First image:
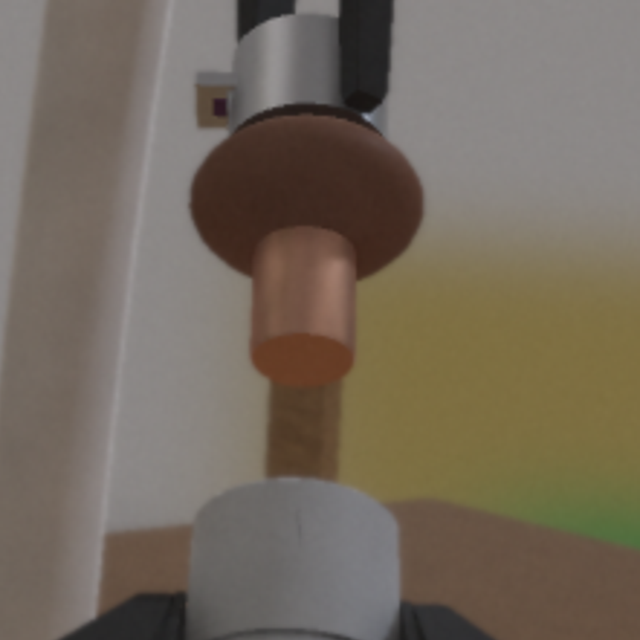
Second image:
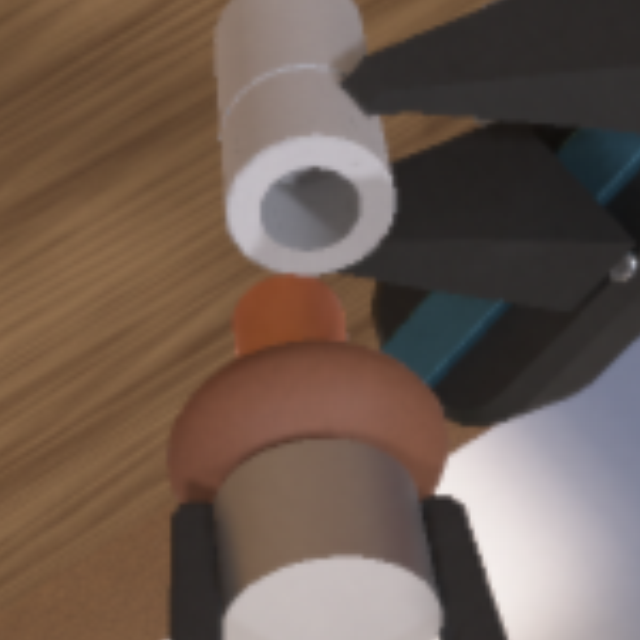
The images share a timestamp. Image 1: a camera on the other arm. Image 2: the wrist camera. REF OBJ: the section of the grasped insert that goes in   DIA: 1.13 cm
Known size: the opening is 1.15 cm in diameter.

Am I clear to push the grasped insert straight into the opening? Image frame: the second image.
Not yet. Tilt the grasped insert's tail end 2° toward the viewer, pivoting on its tip. Shift the grasped insert 3.8 mm to the right and 3.1 mm away from the viewer. Then guide it straight in.
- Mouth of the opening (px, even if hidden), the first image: (295,527)
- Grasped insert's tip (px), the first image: (302,360)
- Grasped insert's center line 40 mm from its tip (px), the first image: (309,73)
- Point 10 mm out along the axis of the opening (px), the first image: (299,435)
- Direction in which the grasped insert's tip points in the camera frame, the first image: [-0.02, 0.79, -0.61]
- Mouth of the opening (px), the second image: (310,210)
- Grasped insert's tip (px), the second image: (287,314)
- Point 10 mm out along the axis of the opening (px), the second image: (317,263)
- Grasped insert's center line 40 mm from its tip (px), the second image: (329,619)
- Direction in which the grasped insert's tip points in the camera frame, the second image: [-0.02, -0.72, 0.69]
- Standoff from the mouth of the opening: 21.9 mm
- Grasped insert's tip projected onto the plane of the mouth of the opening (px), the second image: (274,191)
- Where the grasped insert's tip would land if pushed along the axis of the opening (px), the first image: (294,552)
